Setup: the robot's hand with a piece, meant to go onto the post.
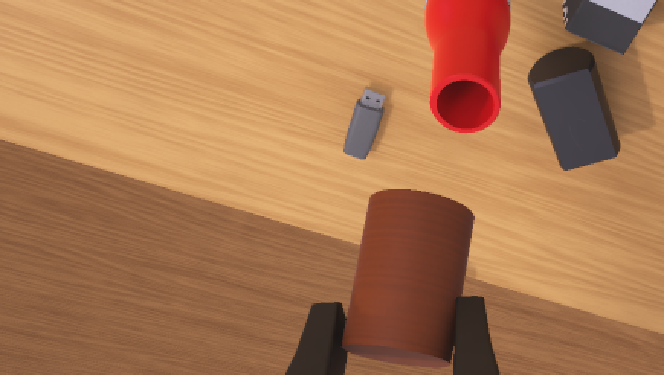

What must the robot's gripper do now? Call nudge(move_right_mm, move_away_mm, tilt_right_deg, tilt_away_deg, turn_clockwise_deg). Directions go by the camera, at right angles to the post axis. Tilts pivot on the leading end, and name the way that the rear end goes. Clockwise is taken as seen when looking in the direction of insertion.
nudge(7.7, 5.1, 6, -30, 0)
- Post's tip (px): (465, 105)
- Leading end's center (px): (422, 208)
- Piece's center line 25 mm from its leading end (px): (399, 336)
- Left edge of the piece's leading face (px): (369, 199)
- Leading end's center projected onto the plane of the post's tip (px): (431, 83)
